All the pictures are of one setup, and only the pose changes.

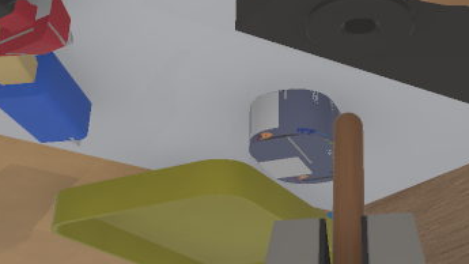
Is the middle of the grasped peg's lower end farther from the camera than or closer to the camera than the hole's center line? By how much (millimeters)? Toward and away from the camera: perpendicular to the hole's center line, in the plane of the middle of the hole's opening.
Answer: farther, 1 mm
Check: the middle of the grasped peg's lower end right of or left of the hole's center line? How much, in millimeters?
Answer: left, 3 mm
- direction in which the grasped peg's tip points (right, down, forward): [0.00, -0.76, 0.65]

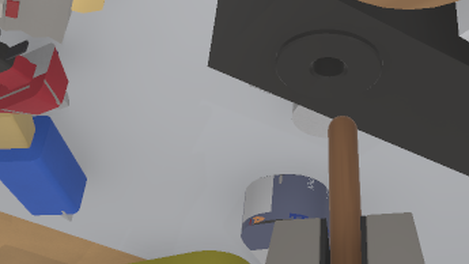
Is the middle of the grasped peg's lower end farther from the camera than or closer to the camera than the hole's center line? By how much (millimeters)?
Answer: closer, 2 mm
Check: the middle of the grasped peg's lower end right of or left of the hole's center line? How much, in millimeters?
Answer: right, 3 mm
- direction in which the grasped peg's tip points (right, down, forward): [-0.03, -0.73, 0.68]

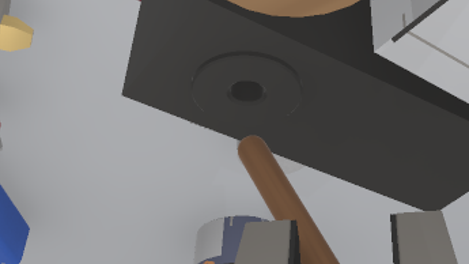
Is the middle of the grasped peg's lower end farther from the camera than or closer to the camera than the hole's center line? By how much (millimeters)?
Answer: farther, 1 mm
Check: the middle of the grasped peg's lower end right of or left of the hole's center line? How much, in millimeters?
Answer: right, 1 mm
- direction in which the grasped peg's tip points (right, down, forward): [-0.49, -0.60, 0.63]
